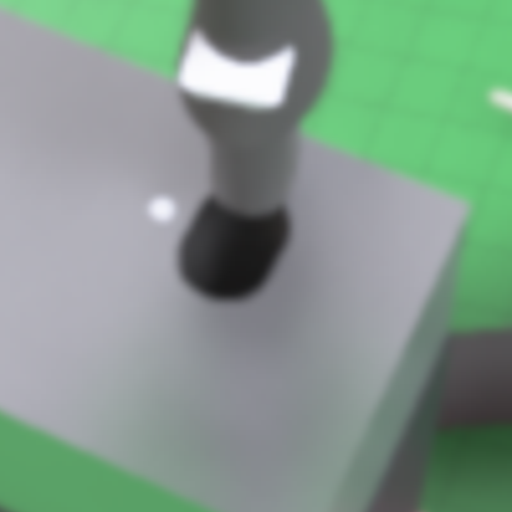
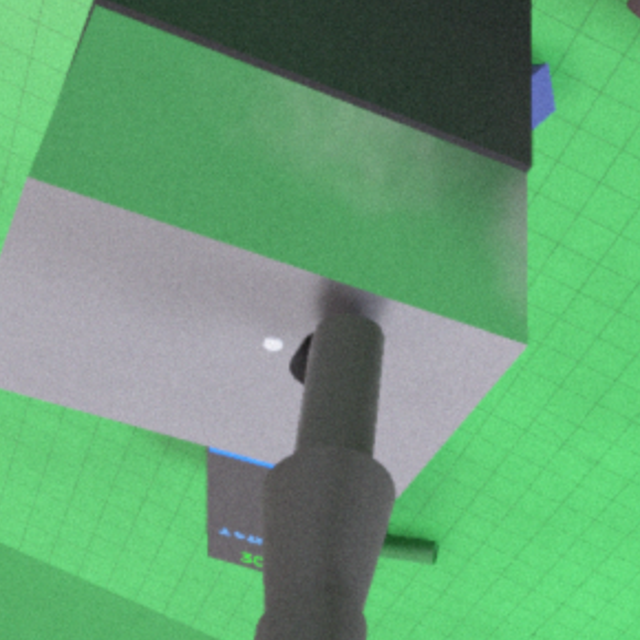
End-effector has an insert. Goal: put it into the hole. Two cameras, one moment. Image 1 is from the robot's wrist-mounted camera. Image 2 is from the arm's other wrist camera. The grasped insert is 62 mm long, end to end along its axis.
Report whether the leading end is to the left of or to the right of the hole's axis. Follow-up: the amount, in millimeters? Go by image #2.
right, 1.1 mm
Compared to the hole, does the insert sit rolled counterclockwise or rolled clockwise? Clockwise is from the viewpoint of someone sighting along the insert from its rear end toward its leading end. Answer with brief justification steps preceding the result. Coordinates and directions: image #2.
Across its leading end, its midline runs from (314, 337) to (379, 349)
Matched to the hole, that would run from (315, 333) to (377, 353)
So it's rolled about 12° counterclockwise
=> counterclockwise
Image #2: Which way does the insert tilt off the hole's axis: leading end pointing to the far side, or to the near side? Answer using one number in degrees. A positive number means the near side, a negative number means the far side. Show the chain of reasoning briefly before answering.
Leading end at (347, 343)
30 mm back along its center line: (315, 597)
If it were straight, that would be at (315, 597)
The difference has a component of 0.0 px to the far side
At about 5.2 px/mm, that's 0.0 / 5.2 = 0.0 mm
Its rear end leans asin(0.0 / 30) = 0° that way
=> 0
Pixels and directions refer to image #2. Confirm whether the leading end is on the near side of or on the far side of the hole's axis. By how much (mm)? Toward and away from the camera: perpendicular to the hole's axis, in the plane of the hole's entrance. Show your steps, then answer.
Image #2: leading end at (347, 343), hole at (334, 361)
Image #1: leading end at (256, 164), hole at (234, 242)
Let g be the gap along the axis, d the offset away from image #2's camera, and s the offset to the right in image #2
s ≈ 1.1 mm
In image #2 it looks -2.1 mm out along the axis: 0.79 g + 0.61 d = -2.1
In image #1 it looks 7.0 mm out along the axis: 0.44 g - 0.89 d - 0.14 s = 7.0
Solving: g = 2.6 mm, d = -6.8 mm
=> near side, 6.8 mm
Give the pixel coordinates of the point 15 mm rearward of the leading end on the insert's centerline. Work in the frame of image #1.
(256, 82)
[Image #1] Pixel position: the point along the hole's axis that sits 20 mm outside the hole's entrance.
(231, 135)
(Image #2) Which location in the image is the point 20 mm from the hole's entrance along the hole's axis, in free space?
(314, 514)
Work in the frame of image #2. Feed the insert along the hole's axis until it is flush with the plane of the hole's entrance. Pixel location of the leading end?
(349, 325)
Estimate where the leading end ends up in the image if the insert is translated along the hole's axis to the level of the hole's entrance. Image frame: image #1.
(256, 178)
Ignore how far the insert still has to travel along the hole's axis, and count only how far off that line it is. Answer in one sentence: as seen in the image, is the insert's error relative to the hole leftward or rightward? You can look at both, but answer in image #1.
Its error is rightward.
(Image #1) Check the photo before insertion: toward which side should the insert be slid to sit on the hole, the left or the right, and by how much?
The left, 2.1 mm
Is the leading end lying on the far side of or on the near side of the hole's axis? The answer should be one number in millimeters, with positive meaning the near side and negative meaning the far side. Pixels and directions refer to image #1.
-6.5
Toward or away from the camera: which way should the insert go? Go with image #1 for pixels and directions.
Toward the camera
